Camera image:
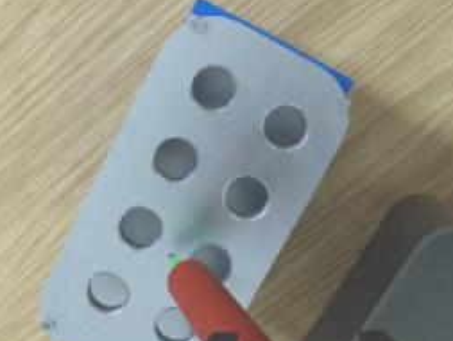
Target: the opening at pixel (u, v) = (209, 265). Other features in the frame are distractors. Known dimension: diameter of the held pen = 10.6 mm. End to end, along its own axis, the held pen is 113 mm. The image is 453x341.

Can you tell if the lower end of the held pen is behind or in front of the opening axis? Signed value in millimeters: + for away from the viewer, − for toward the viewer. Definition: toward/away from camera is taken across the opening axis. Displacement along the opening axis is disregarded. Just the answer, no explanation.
-1.3
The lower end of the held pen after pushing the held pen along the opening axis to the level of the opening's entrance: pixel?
[172, 250]
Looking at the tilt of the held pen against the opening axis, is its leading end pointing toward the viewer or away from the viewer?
Away
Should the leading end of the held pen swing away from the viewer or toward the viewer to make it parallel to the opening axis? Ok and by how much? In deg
5° toward
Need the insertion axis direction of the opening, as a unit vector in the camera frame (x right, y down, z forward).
[0.00, -0.21, 0.98]
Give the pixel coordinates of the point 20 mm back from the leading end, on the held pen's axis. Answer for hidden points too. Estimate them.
[189, 280]
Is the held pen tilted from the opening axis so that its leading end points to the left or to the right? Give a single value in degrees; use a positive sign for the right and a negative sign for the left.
-18
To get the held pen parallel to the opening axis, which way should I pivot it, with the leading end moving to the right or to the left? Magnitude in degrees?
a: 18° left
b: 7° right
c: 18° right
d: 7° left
c
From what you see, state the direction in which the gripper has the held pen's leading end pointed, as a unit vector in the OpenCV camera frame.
[-0.32, -0.19, 0.93]
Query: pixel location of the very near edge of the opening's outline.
[214, 245]
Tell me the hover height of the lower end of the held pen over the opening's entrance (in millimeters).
4.2
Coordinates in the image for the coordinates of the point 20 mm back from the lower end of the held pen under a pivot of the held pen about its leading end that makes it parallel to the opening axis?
[161, 282]
